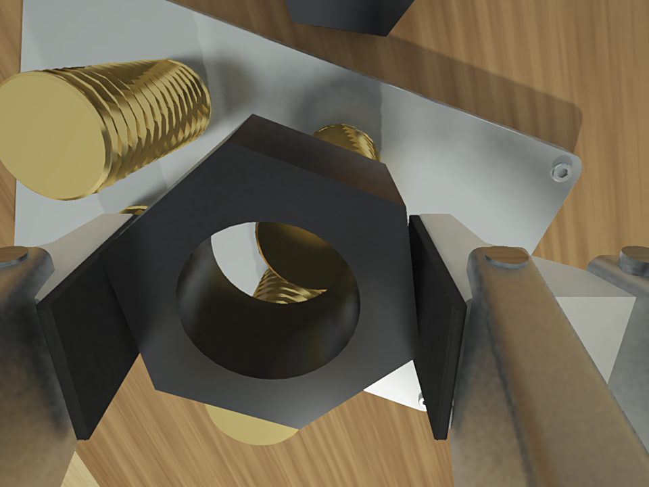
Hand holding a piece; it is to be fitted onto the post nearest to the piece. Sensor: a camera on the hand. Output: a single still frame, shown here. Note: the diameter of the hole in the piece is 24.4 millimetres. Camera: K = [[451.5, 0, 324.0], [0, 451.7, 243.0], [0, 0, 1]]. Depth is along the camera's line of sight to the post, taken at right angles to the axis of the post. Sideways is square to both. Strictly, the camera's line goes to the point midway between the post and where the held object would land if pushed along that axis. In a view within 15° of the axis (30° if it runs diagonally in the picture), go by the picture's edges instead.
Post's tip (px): (315, 238)
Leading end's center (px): (281, 243)
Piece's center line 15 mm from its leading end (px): (272, 286)
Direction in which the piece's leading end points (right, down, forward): [0.00, -0.41, 0.91]
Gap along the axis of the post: 4.8 mm
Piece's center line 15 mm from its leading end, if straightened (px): (260, 286)
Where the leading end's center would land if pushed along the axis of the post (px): (287, 232)
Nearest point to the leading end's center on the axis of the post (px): (312, 249)
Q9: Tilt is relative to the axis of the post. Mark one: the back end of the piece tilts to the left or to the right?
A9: right
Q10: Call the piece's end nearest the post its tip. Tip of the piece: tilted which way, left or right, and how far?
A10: 6.3° to the left
